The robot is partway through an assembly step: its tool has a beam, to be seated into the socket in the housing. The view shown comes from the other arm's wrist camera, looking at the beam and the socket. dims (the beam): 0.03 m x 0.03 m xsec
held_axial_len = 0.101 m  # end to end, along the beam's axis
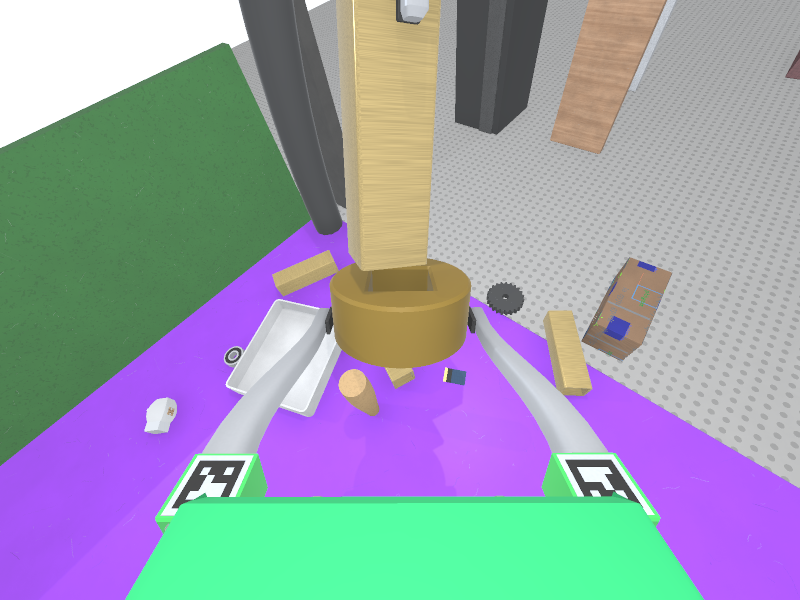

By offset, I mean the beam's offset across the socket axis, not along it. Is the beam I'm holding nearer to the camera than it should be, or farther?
It's nearer than it should be.

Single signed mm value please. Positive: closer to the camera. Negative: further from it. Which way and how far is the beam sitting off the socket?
4.8

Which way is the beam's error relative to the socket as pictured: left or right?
Left

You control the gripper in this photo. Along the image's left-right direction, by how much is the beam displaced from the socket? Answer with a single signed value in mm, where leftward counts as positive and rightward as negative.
+7.0 mm
